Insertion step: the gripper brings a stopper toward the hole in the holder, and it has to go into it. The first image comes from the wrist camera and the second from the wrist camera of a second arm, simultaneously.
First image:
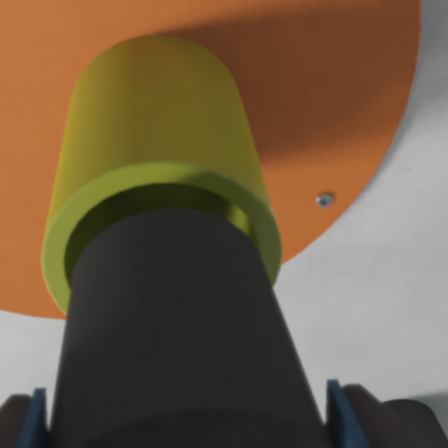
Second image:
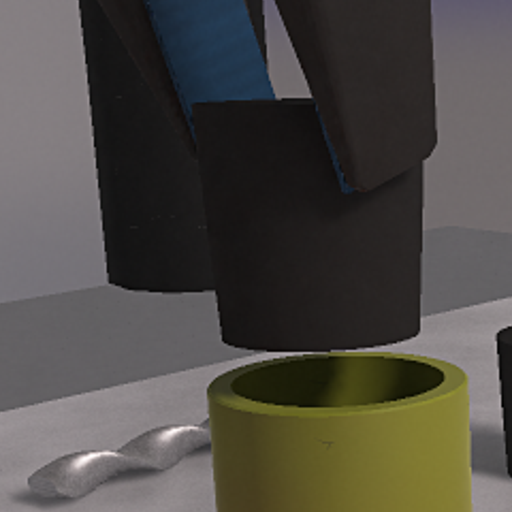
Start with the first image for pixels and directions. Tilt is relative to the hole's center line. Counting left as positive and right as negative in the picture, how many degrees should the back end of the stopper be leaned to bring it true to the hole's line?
2°
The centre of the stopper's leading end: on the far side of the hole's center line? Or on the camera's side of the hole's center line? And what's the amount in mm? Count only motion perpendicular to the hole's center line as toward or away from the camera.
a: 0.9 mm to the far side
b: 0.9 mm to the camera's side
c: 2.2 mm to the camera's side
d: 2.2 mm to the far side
c
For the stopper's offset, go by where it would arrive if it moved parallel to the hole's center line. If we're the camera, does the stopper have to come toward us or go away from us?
away from us
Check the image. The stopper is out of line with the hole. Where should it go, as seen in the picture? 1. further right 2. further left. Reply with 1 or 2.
2
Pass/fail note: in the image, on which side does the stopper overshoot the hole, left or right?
Right
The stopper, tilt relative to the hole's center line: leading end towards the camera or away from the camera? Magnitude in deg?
2 degrees towards
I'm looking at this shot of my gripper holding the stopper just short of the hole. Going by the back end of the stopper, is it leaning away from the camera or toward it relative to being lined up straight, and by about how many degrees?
Away from the camera, 2°
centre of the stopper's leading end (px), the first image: [169, 285]
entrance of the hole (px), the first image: [163, 264]
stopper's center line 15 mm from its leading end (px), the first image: [177, 366]
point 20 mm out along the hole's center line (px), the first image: [168, 362]
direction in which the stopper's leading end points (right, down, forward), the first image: [-0.10, -0.49, 0.86]
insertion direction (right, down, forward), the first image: [-0.07, -0.47, 0.88]
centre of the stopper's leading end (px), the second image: [321, 334]
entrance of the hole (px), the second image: [338, 380]
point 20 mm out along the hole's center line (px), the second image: [331, 248]
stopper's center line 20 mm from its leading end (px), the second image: [314, 199]
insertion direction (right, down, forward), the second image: [0.01, 0.96, 0.29]
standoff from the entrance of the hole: 7.3 mm
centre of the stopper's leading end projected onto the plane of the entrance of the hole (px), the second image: [324, 381]
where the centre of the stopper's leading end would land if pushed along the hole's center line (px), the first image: [167, 254]
